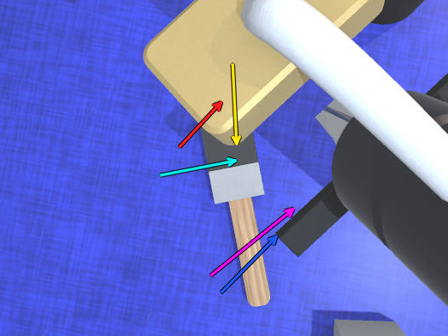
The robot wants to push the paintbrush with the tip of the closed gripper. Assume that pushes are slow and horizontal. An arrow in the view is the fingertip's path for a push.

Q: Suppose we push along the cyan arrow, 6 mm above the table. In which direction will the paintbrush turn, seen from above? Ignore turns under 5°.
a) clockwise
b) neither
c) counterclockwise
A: a

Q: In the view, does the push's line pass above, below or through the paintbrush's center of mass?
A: Above it

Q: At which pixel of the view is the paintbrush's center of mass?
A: (239, 193)

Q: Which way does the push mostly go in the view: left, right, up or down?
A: right
